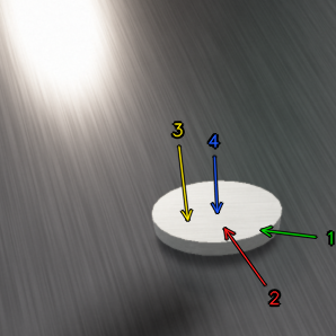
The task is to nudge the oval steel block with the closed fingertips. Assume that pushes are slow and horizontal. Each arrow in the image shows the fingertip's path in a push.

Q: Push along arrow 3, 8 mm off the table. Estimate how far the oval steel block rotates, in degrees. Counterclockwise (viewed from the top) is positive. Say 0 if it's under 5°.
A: 37
